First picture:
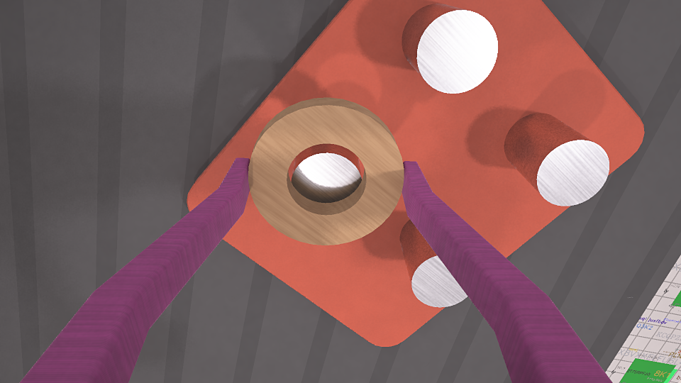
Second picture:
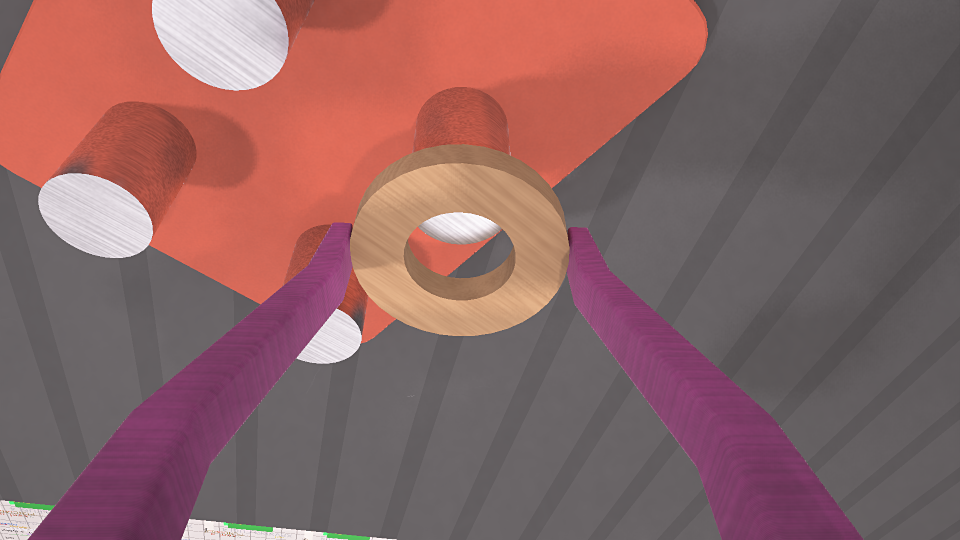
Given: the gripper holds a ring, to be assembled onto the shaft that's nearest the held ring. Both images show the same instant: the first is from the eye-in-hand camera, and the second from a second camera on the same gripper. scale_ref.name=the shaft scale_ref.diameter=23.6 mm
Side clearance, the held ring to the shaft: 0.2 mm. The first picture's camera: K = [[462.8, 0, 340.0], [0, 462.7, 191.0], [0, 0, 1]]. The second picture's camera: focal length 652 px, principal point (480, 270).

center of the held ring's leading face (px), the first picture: (326, 169)
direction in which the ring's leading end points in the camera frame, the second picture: [0.01, -0.64, 0.77]
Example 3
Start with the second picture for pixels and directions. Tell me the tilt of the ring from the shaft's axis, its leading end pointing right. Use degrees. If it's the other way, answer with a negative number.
1
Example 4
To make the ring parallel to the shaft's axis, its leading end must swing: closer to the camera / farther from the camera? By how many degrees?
3° closer
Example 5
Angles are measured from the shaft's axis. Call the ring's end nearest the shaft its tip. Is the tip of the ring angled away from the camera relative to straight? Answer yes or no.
yes
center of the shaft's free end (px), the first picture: (326, 186)
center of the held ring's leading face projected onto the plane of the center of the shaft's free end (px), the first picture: (326, 166)
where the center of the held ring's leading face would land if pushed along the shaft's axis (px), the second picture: (461, 229)
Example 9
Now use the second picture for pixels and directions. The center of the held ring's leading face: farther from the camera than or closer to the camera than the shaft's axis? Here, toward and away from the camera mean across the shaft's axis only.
farther
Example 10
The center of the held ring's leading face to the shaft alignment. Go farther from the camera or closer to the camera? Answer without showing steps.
closer
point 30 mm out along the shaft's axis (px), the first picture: (325, 232)
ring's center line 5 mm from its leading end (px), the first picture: (326, 176)
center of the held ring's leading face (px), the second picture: (460, 237)
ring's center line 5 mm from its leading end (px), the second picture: (460, 250)
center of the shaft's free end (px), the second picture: (460, 203)
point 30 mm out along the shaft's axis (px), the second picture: (458, 299)
